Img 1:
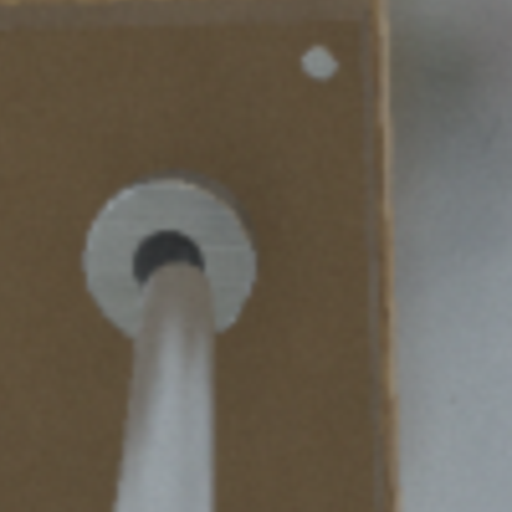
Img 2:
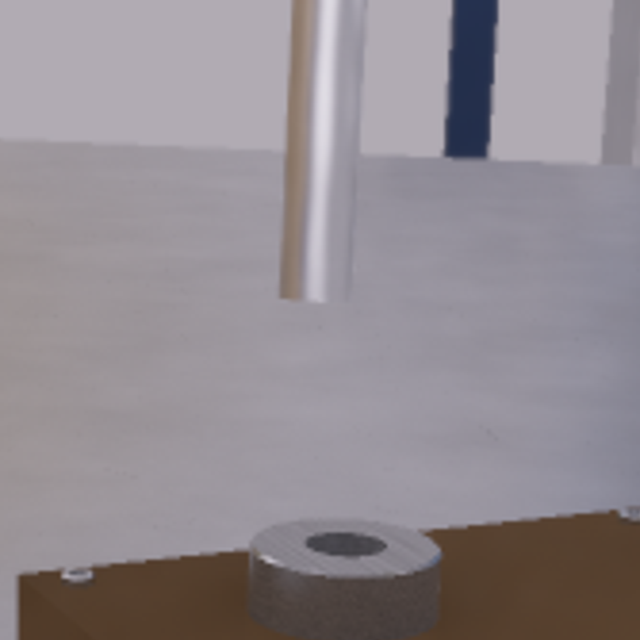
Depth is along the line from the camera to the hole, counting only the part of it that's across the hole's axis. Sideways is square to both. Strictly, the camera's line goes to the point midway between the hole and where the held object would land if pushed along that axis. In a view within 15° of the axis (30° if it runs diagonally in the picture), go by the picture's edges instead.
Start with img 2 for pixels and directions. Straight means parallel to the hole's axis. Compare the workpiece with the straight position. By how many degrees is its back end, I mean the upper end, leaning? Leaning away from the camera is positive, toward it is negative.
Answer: +7°
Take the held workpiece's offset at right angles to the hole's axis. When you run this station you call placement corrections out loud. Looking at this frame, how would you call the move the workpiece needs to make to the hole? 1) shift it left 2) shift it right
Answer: 2
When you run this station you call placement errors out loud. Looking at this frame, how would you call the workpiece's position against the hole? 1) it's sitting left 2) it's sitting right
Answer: 1
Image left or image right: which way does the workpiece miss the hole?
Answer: Image left
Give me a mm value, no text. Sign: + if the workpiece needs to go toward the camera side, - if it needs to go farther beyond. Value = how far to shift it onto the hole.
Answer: 3.1
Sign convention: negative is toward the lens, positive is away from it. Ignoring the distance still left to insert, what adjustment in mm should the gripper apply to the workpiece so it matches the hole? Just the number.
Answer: -3.1
